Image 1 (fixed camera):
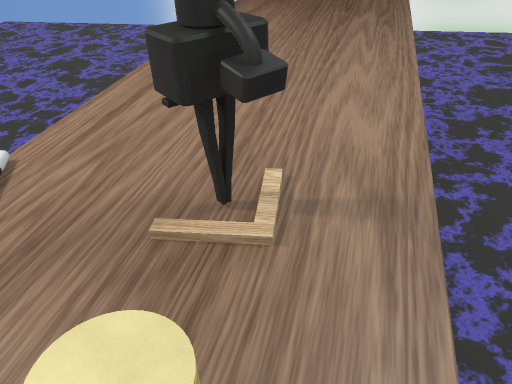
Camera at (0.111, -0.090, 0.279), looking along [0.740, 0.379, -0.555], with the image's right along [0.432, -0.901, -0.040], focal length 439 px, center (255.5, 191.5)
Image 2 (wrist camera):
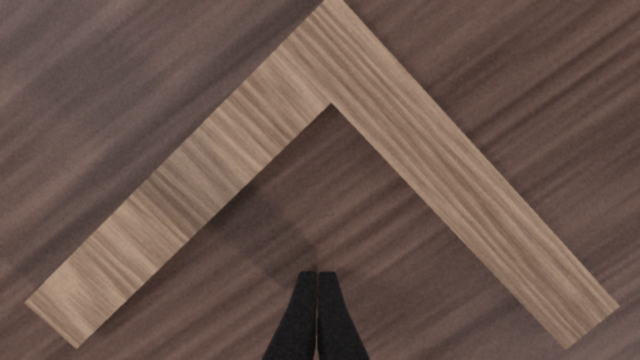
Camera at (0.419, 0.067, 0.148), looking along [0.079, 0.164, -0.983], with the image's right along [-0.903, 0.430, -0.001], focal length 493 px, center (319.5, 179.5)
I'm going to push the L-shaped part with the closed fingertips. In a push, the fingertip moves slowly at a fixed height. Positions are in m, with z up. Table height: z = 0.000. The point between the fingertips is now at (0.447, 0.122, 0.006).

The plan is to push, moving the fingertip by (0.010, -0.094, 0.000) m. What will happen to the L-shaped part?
It slides, and turns clockwise by about 25° (seen from above).
